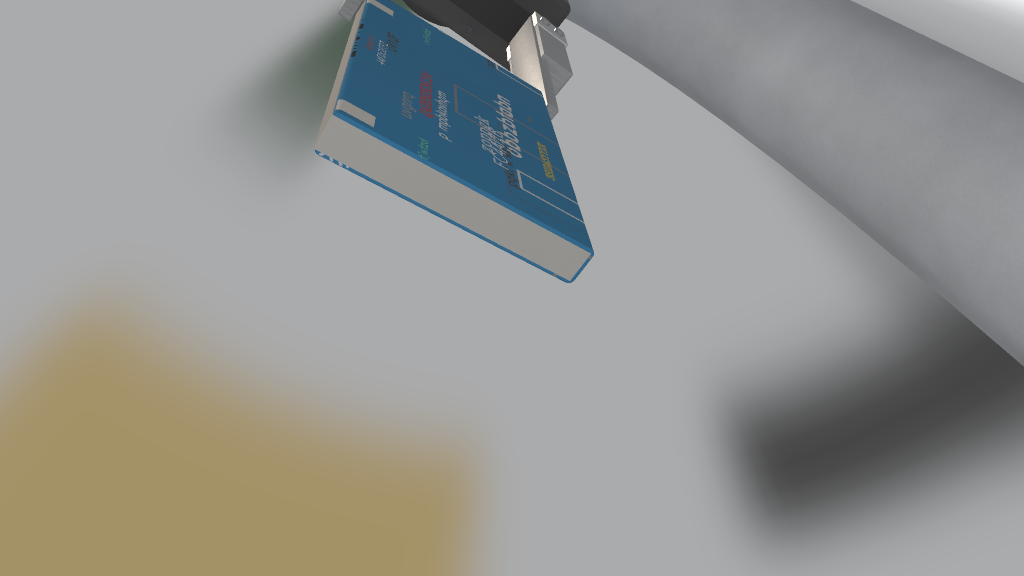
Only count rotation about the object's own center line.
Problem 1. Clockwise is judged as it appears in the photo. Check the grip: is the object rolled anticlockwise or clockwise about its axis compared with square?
Anticlockwise

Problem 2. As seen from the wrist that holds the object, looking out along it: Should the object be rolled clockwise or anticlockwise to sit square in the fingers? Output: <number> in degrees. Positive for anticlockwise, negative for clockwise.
4

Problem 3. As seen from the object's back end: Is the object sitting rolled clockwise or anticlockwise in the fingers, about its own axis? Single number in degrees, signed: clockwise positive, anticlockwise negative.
4
